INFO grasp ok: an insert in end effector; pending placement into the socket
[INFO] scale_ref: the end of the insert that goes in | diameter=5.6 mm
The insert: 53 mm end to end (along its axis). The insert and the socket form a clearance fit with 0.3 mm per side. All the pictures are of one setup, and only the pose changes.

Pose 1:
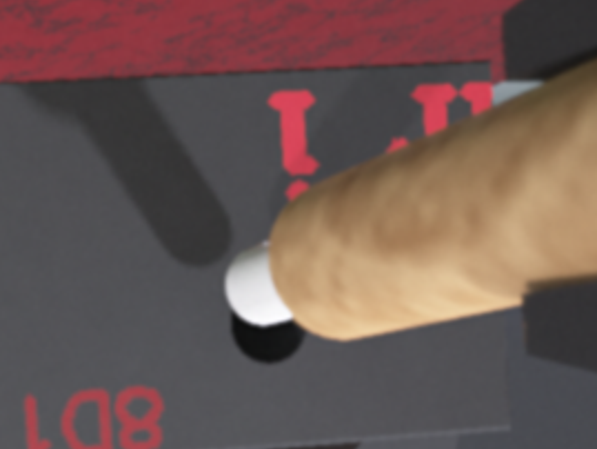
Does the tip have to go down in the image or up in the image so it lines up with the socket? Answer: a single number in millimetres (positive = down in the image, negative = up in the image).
+3
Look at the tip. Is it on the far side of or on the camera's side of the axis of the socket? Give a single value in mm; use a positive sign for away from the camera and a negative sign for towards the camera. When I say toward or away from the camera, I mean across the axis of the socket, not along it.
-2
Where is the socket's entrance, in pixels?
(268, 323)

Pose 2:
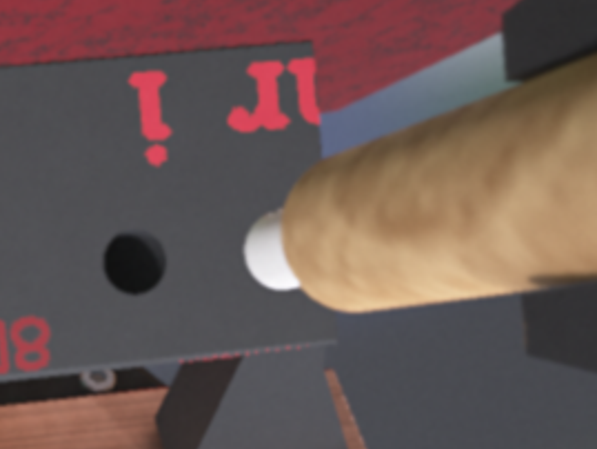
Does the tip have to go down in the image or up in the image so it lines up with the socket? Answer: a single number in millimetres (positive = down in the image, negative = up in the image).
-3
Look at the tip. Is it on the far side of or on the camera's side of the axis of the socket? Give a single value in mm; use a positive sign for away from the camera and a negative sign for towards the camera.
0
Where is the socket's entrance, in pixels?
(134, 262)

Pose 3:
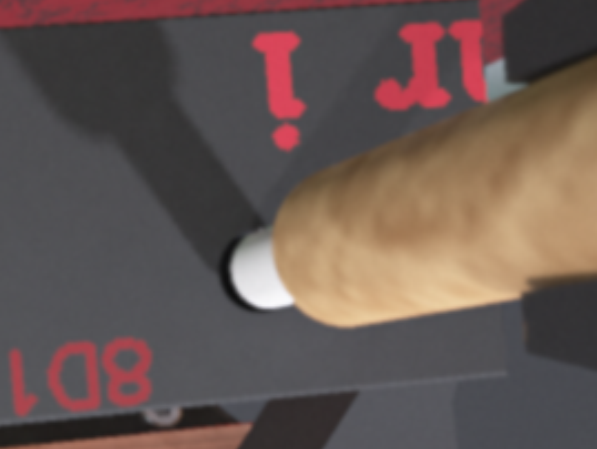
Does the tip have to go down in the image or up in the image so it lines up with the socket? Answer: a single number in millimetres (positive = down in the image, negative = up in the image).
0
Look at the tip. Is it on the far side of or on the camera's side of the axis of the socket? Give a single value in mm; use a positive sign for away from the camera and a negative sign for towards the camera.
0
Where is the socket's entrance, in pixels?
(258, 271)

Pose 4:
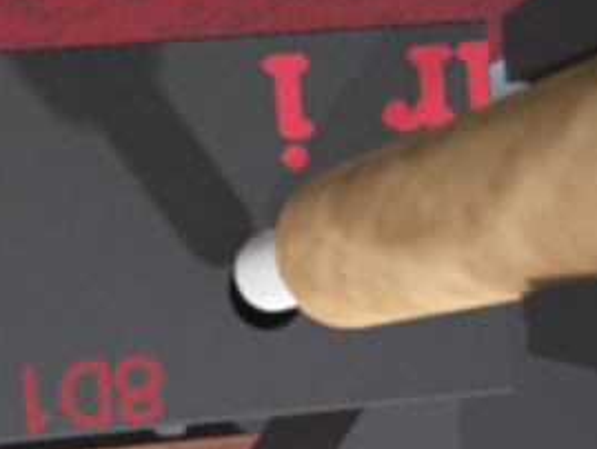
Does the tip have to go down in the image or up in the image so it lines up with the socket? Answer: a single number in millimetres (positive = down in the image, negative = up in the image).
+1
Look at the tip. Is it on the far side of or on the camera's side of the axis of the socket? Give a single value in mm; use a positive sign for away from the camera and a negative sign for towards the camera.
-1
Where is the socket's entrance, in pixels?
(267, 289)

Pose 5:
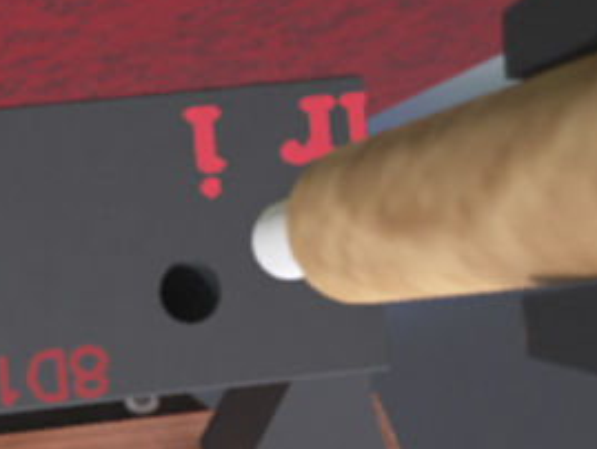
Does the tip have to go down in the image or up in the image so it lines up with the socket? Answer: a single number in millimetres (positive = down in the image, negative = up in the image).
+2
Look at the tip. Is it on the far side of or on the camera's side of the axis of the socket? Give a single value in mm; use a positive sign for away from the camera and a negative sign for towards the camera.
-4
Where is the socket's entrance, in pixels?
(190, 291)
